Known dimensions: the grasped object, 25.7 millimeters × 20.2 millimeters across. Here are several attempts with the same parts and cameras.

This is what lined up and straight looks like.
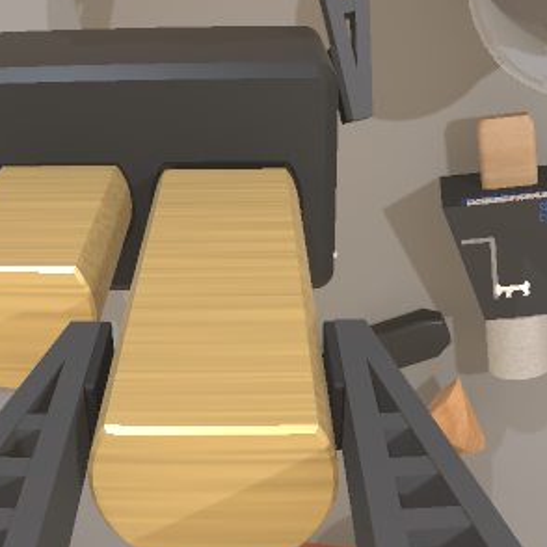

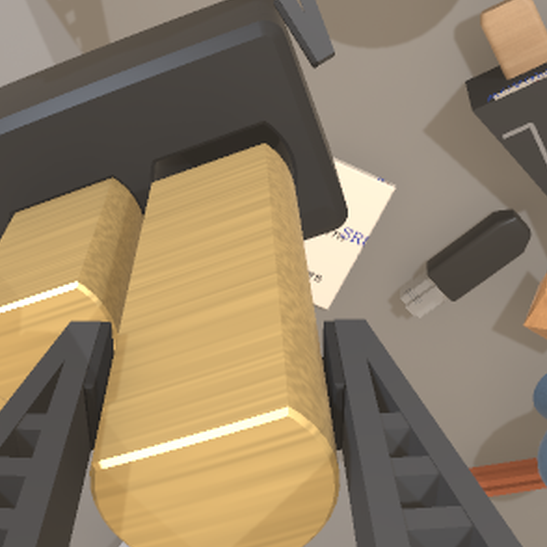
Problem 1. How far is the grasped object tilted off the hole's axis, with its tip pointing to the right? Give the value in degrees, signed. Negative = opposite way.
0

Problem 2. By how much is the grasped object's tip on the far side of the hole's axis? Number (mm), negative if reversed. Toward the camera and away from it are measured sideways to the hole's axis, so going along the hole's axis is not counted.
0.1

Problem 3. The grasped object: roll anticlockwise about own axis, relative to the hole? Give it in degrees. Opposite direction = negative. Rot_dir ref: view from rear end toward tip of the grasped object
0
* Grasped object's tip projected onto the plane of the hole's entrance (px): (223, 180)
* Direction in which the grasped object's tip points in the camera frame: [-0.02, -0.37, 0.93]

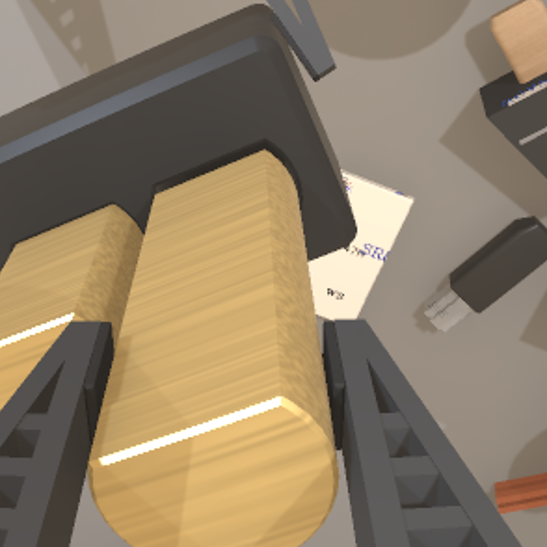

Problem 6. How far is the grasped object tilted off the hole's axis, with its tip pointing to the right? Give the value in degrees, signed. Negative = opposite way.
0

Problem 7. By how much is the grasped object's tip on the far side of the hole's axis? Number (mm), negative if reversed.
0.0

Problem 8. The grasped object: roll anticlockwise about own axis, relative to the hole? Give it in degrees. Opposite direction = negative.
0
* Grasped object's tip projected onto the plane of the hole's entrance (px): (226, 200)
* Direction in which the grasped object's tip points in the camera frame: [-0.01, -0.34, 0.94]

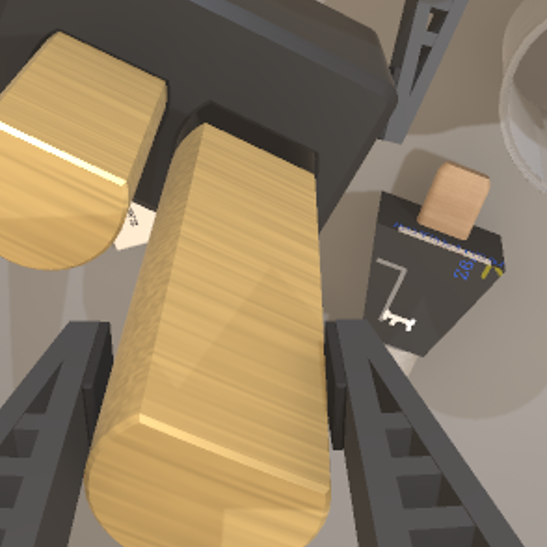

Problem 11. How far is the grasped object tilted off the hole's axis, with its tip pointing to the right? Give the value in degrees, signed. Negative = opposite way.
0

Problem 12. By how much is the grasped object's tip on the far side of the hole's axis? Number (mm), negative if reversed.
0.1

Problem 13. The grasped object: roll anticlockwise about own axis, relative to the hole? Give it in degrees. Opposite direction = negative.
0
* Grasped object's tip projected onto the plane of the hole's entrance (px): (243, 163)
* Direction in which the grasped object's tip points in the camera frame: [0.04, -0.42, 0.91]

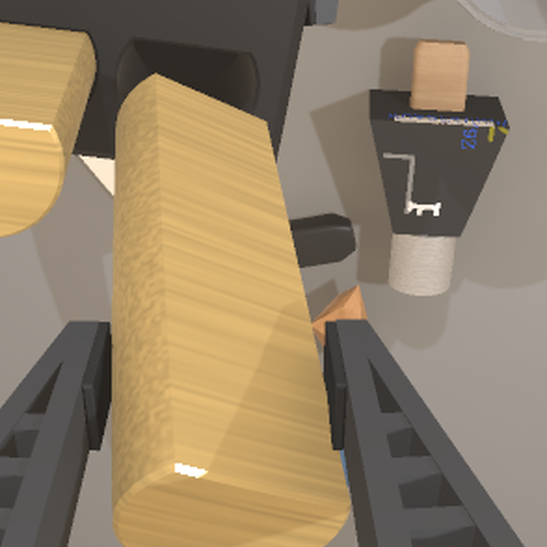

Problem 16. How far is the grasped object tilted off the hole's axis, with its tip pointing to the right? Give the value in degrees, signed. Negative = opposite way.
-4

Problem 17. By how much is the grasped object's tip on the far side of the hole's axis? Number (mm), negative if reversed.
1.6

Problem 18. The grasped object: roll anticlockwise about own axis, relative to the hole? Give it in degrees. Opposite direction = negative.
-20
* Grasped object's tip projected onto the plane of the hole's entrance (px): (192, 94)
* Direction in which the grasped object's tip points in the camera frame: [-0.11, -0.59, 0.80]

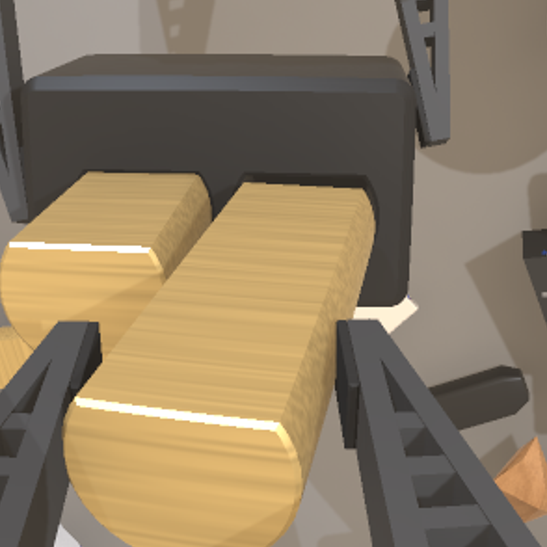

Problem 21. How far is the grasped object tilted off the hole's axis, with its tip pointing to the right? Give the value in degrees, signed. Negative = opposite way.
6

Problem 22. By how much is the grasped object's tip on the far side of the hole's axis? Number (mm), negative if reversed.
0.0

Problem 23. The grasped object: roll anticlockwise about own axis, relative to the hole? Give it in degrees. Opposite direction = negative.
0
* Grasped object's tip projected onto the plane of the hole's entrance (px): (304, 217)
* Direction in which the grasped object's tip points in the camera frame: [0.22, -0.28, 0.94]

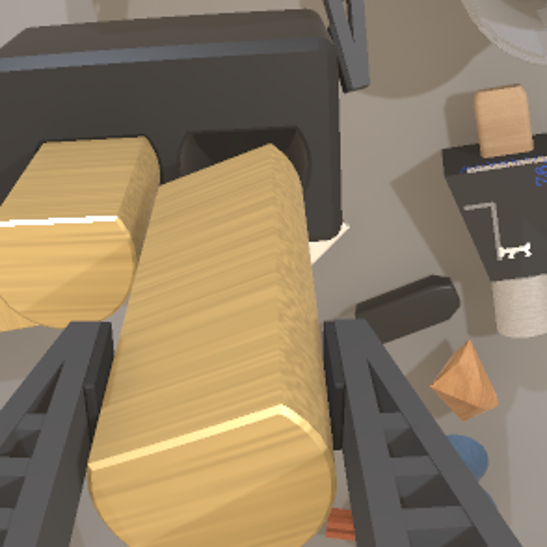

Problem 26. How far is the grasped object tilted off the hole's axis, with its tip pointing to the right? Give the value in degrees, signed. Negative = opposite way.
1

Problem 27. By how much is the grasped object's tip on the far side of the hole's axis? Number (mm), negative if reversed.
-1.9

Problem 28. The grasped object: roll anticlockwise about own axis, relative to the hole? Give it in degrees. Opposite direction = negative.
19
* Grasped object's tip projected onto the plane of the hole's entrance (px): (232, 158)
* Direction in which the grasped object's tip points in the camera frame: [0.00, -0.36, 0.93]
